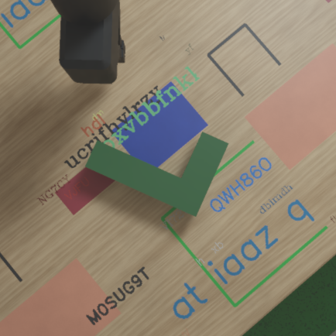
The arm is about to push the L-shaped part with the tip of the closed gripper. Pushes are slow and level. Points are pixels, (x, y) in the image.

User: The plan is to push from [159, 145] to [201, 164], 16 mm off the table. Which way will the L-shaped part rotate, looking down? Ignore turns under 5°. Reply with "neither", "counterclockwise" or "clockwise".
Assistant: clockwise
